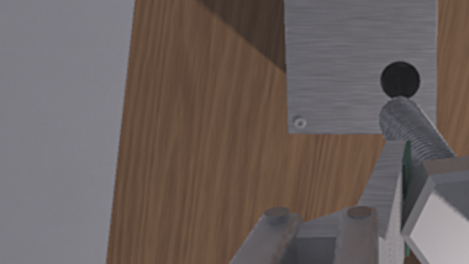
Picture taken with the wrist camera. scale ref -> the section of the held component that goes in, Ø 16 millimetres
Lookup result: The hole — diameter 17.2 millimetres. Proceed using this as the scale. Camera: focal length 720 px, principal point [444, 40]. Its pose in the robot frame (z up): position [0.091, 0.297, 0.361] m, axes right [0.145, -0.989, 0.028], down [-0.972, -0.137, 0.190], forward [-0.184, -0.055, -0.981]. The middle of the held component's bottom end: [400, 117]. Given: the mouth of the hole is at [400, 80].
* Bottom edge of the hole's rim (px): [400, 100]
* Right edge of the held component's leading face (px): [419, 116]
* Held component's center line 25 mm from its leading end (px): [411, 136]
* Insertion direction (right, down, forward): [-0.03, -0.19, 0.98]
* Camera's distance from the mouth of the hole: 30.6 cm
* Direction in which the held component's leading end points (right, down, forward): [-0.20, -0.14, 0.97]

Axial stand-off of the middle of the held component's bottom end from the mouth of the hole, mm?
Hard to tell from nearly end-on: about 42 to 73 mm. A look from the side would help.
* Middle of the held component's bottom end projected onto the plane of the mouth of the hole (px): [403, 82]
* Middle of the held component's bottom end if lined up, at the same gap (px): [395, 115]
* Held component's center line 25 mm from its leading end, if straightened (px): [397, 140]

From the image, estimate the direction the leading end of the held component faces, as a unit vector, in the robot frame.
[-0.08, 0.17, -0.98]

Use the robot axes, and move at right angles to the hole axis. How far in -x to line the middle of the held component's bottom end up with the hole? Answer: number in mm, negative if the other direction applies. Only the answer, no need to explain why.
-1

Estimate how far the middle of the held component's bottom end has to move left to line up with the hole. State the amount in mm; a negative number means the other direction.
2

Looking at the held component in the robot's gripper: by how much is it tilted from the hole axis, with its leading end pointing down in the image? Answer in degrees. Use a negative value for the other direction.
3

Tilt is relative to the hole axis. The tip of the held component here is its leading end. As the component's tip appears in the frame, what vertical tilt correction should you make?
Tip tilted up

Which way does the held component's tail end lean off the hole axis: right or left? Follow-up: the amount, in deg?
10° right

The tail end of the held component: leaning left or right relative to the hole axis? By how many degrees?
10° right

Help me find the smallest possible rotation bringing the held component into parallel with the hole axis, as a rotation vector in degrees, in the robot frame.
[-10, -4, 0]
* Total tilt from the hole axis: 11°
